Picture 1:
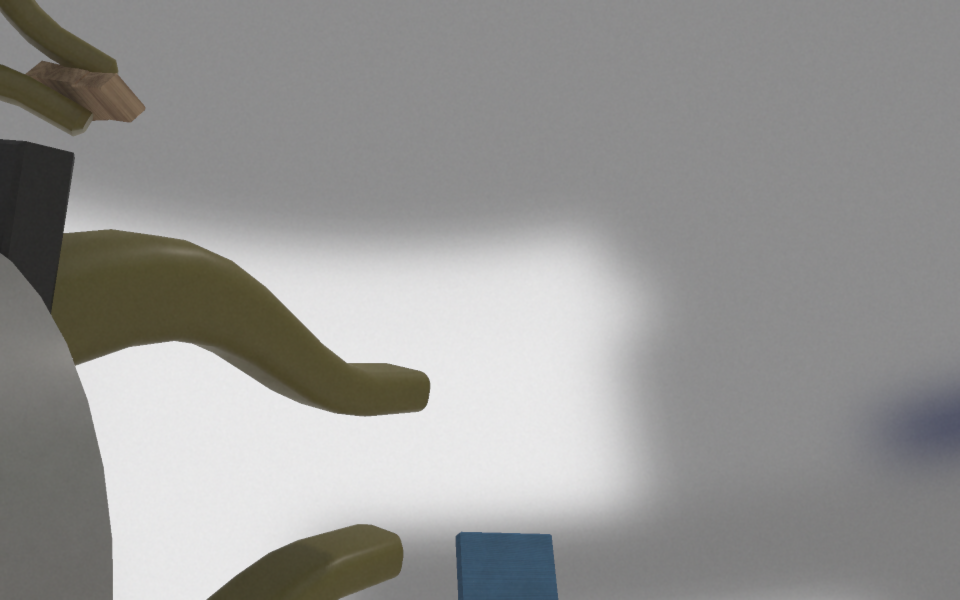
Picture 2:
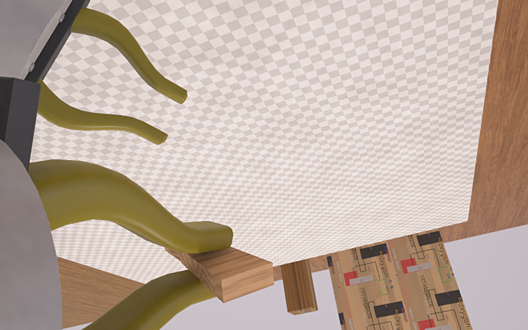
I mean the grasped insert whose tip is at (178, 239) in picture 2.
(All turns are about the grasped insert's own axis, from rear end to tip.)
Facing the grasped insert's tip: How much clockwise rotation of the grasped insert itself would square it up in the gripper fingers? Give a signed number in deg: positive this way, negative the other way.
-16
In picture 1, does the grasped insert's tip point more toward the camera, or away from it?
Toward
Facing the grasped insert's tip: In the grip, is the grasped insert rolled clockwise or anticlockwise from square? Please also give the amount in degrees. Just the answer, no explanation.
Clockwise, 16°
